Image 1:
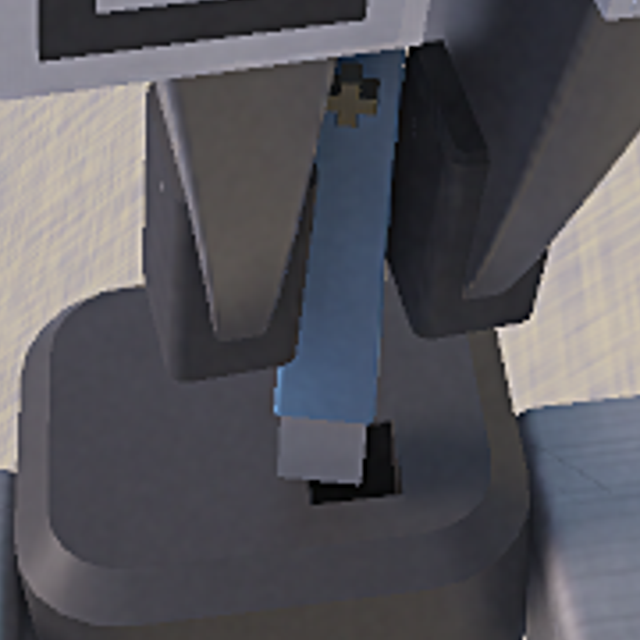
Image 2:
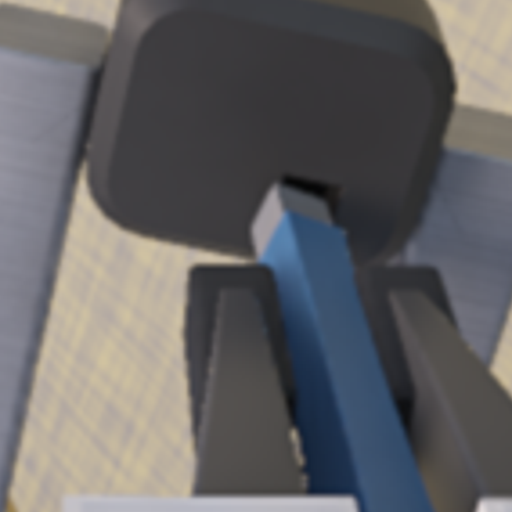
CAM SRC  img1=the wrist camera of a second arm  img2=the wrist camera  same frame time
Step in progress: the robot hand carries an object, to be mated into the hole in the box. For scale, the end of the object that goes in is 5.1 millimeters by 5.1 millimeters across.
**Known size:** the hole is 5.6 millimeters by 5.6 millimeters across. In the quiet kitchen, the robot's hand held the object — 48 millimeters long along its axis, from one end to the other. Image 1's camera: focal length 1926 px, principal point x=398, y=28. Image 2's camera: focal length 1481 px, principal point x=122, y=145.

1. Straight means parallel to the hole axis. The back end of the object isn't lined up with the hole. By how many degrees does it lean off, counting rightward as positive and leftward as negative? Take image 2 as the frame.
+6°

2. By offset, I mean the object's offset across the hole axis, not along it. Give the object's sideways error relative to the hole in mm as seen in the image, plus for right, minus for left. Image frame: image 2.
-1.8 mm

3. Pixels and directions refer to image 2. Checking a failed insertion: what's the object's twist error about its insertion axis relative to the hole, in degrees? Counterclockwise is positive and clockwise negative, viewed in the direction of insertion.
-11°

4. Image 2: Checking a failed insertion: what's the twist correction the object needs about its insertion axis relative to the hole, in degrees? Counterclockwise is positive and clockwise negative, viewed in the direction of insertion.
11°

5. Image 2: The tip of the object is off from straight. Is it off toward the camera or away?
toward

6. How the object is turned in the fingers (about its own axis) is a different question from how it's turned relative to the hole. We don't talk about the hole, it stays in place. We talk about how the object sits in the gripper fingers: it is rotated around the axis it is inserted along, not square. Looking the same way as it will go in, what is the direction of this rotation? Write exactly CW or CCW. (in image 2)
CW

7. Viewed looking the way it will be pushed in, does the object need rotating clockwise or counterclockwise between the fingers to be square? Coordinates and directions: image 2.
counterclockwise

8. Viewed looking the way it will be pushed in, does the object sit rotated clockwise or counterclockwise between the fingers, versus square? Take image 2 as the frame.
clockwise
